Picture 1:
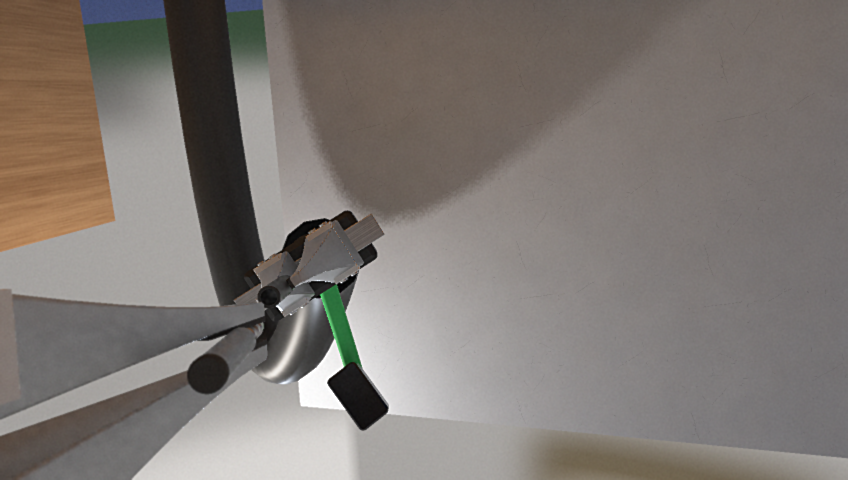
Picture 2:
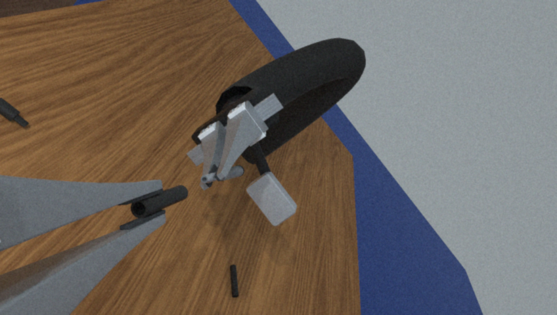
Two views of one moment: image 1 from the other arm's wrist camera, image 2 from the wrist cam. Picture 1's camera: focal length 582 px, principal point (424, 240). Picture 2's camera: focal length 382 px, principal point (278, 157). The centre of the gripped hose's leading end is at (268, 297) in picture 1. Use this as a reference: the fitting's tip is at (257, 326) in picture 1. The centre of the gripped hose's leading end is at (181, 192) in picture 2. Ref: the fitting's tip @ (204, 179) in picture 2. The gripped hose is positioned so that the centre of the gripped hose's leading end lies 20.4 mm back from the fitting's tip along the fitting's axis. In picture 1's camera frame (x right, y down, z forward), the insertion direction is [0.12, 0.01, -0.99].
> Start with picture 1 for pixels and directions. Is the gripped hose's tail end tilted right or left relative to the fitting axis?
Right
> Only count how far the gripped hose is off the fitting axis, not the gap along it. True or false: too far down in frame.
False
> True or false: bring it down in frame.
True
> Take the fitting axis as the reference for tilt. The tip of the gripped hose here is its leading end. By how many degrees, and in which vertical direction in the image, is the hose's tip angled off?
2° down
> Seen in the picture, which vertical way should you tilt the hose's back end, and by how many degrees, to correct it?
Down, 2°
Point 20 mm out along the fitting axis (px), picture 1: (265, 317)
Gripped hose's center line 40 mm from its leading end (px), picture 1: (284, 285)
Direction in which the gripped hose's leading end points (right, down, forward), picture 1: [0.09, 0.04, -1.00]
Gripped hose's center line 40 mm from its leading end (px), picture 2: (142, 207)
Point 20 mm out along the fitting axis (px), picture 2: (190, 182)
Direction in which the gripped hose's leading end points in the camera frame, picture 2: [0.20, -0.08, 0.98]
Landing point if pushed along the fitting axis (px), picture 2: (195, 188)
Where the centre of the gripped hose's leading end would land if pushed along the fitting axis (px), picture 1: (260, 303)
